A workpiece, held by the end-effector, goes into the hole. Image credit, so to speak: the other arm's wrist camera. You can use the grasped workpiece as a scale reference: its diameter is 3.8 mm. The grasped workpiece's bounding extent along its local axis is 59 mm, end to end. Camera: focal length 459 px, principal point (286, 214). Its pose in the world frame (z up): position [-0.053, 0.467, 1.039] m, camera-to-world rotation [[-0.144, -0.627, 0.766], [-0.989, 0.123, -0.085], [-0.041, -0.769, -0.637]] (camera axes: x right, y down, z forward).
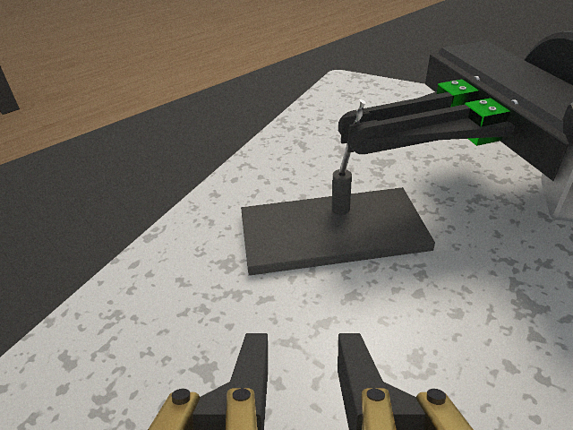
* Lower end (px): (342, 170)
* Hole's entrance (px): (342, 174)
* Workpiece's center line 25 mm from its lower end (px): (350, 144)
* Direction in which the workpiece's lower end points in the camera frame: [-0.07, 0.50, 0.86]
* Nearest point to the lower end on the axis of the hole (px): (342, 170)
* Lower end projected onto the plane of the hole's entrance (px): (342, 174)
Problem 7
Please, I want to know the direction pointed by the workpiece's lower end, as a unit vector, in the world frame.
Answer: [0.35, 0.05, -0.93]
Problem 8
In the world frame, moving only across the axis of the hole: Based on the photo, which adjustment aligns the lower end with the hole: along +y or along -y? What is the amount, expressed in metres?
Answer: 0.0000 m
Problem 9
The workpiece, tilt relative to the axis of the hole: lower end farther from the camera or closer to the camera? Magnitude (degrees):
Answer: 19° farther
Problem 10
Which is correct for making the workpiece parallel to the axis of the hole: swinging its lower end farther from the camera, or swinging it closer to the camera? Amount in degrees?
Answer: 19° closer
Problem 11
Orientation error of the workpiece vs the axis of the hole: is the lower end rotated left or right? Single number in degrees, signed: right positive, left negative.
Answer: -8
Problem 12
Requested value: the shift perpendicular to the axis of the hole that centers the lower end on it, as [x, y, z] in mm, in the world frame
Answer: [0.0, 0.0, 0.0]
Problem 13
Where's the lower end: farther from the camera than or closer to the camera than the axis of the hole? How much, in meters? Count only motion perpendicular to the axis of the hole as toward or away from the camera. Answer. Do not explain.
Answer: 0.0000 m
